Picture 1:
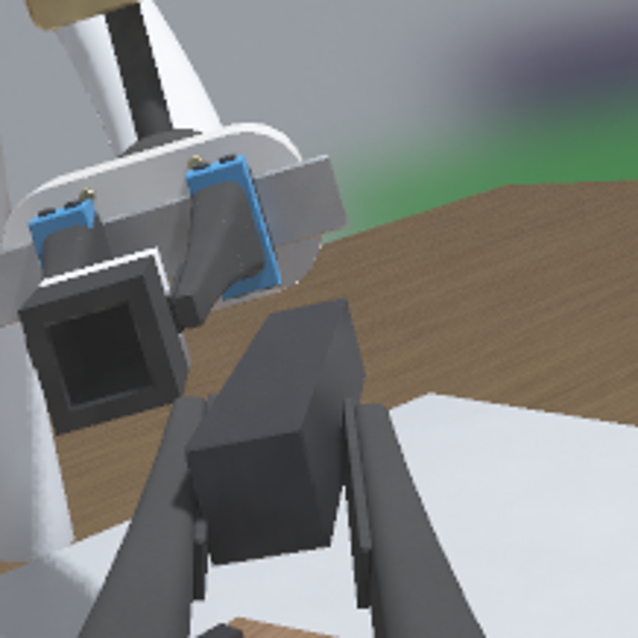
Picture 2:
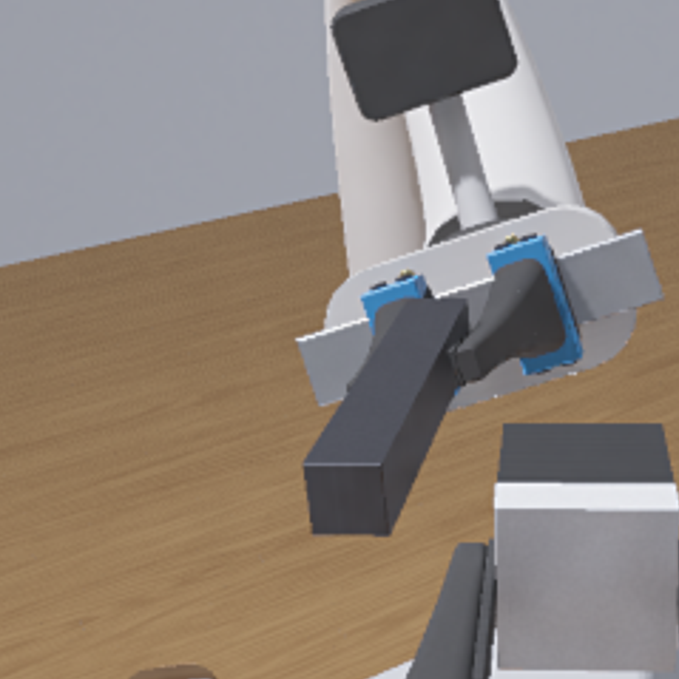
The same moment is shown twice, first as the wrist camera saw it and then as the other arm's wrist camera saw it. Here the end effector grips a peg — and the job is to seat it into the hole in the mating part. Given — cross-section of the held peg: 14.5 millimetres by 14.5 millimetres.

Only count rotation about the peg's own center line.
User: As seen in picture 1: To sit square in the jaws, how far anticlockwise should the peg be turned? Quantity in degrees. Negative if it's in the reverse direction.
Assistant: -15
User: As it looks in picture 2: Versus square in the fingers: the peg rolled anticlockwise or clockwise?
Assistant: Clockwise
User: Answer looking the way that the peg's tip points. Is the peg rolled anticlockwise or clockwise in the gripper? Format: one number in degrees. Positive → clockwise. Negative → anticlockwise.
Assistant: -15
